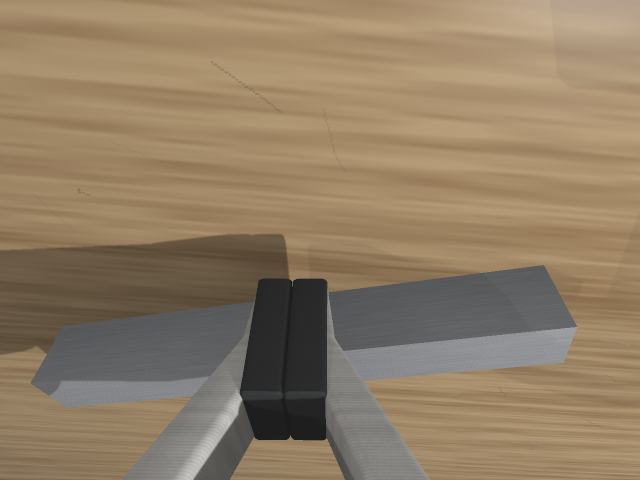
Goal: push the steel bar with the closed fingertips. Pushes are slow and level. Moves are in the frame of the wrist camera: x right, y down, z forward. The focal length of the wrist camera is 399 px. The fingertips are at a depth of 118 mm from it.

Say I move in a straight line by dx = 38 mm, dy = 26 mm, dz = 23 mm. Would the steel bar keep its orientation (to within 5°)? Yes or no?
No
